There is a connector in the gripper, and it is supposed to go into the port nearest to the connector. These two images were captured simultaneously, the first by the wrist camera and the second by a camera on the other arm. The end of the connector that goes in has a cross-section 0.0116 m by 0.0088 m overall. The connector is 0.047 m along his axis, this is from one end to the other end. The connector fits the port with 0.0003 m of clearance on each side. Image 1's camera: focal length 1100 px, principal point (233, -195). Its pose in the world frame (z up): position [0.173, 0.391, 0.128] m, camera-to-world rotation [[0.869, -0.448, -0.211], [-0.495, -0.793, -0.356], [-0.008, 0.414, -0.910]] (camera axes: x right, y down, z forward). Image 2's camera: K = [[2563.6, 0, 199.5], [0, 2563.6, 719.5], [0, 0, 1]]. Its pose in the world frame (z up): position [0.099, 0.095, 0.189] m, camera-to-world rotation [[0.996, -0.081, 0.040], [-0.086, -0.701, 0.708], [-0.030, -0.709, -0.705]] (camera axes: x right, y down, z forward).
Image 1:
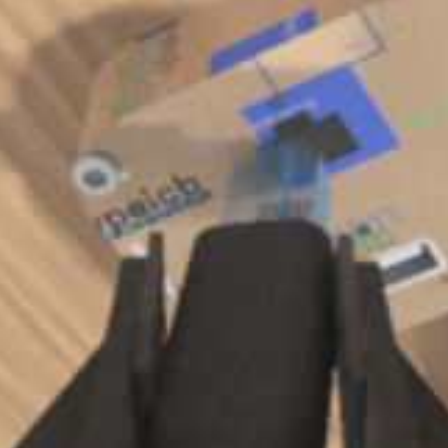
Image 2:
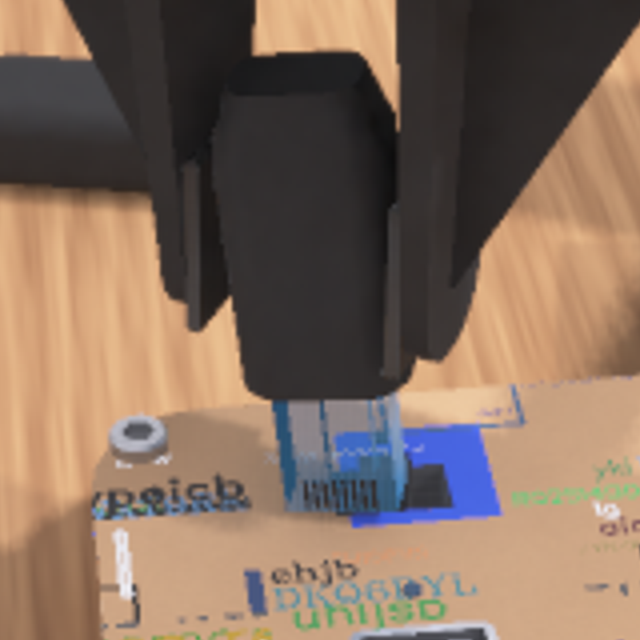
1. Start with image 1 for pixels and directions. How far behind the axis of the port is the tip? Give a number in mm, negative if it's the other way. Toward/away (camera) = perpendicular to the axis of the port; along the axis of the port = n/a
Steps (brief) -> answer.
Image 1: tip at (282, 178), port at (308, 148)
Image 2: tip at (347, 496), port at (390, 489)
Let g be the gap along the axis, d the offset away from image 1's camera, and s the offset to the right in image 1
s ≈ -3.5 mm
In image 1 it looks 3.5 mm out along the axis: 0.67 g + 0.74 d + 0.01 s = 3.5
In image 2 it looks -0.8 mm out along the axis: 0.77 g - 0.61 d - 0.18 s = -0.8
Solving: g = 1.1 mm, d = 3.8 mm
Final answer: 3.8
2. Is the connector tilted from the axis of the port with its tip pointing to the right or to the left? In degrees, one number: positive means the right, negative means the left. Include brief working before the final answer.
Tip at (282, 178)
30 mm back along its center line: (248, 365)
If it were straight, that would be at (292, 384)
The difference has a component of 42.2 px to the left
At about 9.49 px/mm, that's 42.2 / 9.49 = 4.4 mm
Its rear end leans asin(4.4 / 30) = 8° that way, so its tip points to the right
Final answer: 8
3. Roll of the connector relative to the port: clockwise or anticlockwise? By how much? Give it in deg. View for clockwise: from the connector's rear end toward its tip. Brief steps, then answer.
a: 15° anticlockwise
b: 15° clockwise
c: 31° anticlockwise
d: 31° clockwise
Across its tip, its midline runs from (240, 182) to (326, 174)
Matched to the port, that would run from (244, 192) to (322, 164)
So it's rolled about 15° clockwise
Final answer: b
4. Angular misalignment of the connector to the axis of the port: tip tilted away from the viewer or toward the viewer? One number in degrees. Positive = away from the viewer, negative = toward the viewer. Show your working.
Tip at (282, 178)
30 mm back along its center line: (248, 365)
If it were straight, that would be at (292, 384)
The difference has a component of 16.7 px toward the viewer
At about 6.62 px/mm, that's 16.7 / 6.62 = 2.5 mm
Its rear end leans asin(2.5 / 30) = 5° that way, so its tip points away from the viewer
Final answer: 5
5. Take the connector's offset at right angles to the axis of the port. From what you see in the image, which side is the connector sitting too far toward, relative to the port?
The left
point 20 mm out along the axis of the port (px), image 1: (317, 271)
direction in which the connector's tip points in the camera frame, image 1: [0.16, -0.34, 0.93]
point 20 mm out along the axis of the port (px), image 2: (395, 333)
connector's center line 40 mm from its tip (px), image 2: (303, 139)
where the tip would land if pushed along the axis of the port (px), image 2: (347, 504)
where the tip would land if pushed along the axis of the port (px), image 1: (282, 172)
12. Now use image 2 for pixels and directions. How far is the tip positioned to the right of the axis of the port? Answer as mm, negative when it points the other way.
-4.5
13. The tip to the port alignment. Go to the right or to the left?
right
